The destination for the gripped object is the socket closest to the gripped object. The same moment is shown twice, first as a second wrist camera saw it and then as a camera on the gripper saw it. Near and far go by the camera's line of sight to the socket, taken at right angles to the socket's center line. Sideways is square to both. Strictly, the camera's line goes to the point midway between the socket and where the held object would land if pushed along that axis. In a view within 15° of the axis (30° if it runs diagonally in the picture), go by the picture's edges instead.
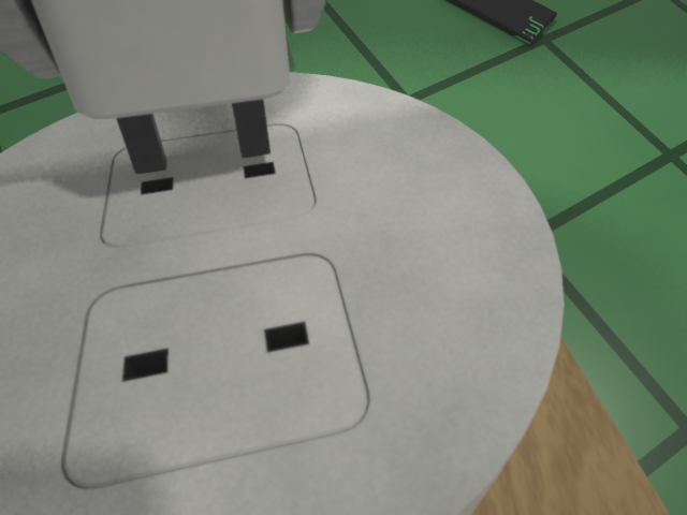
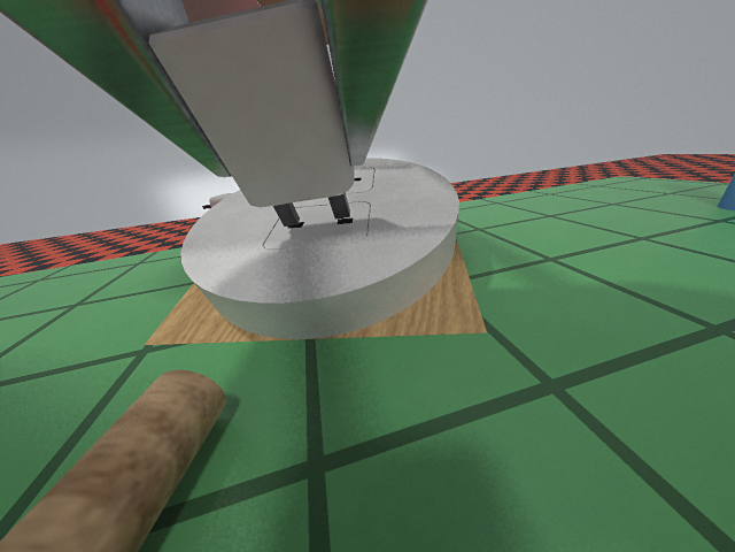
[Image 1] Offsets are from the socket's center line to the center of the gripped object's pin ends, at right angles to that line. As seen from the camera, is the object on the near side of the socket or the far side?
far

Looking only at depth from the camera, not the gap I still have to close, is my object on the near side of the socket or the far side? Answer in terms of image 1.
It's on the far side.

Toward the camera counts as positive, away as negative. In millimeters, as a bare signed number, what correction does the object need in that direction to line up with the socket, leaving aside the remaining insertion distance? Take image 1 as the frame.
2.2

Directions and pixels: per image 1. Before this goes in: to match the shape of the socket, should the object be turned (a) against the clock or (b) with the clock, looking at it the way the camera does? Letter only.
b

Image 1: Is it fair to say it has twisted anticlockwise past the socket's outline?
Yes

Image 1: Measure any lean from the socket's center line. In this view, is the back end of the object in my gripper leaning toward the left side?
No

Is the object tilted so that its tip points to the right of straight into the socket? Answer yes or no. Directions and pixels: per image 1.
no

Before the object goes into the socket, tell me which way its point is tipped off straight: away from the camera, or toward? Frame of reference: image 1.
Toward
